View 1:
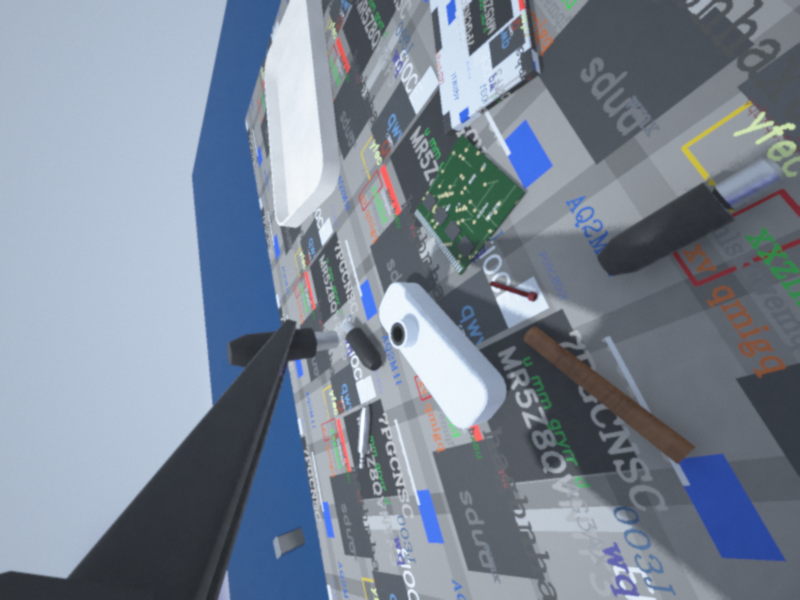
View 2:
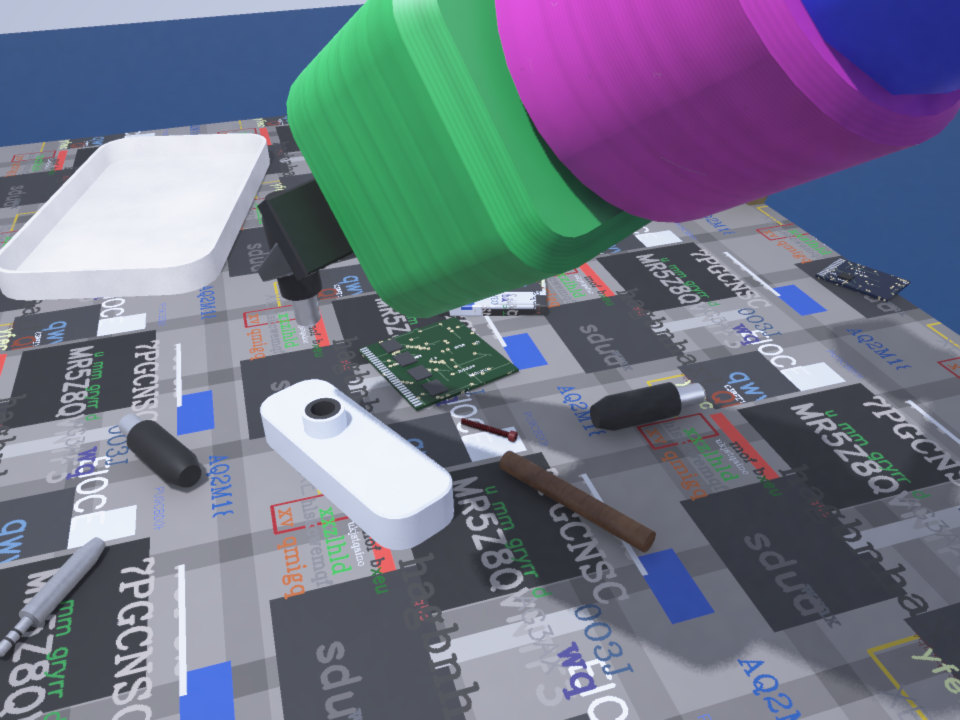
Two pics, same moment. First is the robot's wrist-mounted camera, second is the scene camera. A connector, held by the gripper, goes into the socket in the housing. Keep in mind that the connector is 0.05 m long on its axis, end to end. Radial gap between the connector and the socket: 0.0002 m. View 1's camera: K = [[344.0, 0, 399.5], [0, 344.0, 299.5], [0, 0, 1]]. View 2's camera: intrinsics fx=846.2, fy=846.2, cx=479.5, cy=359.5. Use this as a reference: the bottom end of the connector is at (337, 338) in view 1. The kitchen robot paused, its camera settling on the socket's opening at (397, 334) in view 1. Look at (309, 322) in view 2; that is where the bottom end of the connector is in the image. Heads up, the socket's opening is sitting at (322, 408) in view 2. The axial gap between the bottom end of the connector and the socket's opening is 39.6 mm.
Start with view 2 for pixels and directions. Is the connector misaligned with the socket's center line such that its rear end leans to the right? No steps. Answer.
no

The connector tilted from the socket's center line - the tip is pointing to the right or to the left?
right

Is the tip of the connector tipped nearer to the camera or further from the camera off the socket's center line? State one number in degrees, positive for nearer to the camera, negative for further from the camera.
-2.1
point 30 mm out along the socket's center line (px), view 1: (353, 337)
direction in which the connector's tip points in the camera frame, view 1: [0.80, -0.06, 0.59]
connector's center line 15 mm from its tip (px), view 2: (301, 287)
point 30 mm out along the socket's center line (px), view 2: (312, 343)
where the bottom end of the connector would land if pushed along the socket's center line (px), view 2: (322, 408)
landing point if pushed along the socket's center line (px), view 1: (397, 334)
